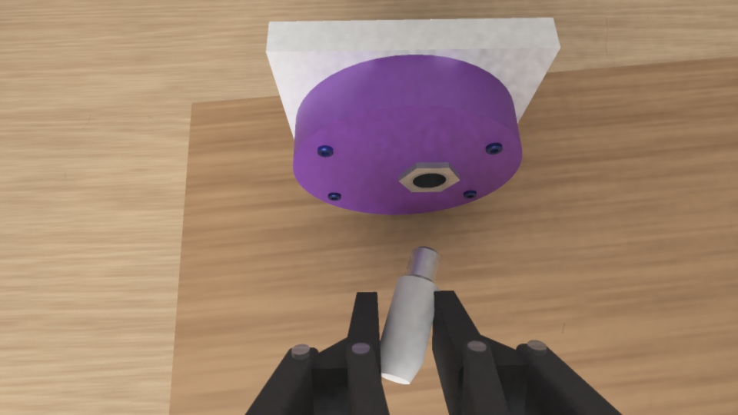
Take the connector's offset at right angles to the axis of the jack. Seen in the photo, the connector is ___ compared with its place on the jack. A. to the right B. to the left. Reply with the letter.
B
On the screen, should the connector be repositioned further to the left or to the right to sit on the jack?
It should be repositioned further to the right.
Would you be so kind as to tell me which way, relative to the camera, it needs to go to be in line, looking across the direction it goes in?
Toward the camera
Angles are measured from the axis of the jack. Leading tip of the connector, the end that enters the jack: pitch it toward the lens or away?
Toward the lens
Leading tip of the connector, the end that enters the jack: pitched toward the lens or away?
Away
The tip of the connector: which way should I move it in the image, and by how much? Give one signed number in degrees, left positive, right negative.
16.1°
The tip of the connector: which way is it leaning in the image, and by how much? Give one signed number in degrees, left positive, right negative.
-16.1°
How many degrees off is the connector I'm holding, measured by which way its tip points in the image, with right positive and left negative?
16.1°
